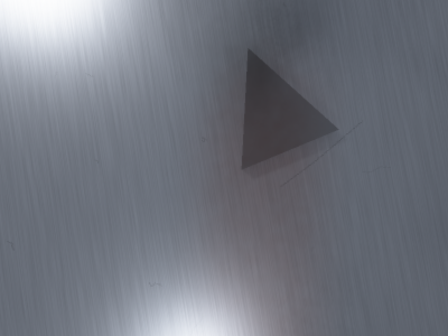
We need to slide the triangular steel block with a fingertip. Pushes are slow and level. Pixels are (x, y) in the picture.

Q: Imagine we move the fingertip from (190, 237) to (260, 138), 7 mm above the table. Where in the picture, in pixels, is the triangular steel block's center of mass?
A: (275, 116)

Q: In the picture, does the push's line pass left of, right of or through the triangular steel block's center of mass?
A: Through it

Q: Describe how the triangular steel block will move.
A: It slides along with almost no turn.
